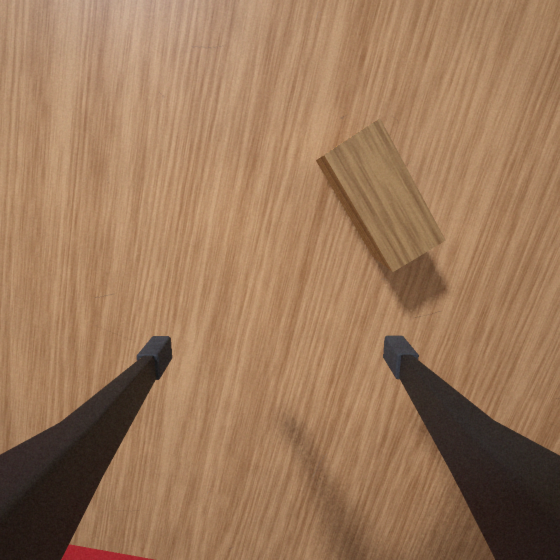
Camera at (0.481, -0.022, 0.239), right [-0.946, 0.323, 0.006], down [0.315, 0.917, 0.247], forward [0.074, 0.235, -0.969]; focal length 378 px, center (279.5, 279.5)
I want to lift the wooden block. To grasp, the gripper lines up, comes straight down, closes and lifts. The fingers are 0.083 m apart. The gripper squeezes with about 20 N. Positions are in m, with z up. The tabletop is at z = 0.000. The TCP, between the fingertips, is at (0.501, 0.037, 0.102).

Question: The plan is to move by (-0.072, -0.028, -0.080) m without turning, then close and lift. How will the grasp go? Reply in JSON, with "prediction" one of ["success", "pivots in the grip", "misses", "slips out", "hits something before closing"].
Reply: {"prediction": "success"}

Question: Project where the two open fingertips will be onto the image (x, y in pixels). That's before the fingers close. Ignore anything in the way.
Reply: (308, 206) and (454, 206)
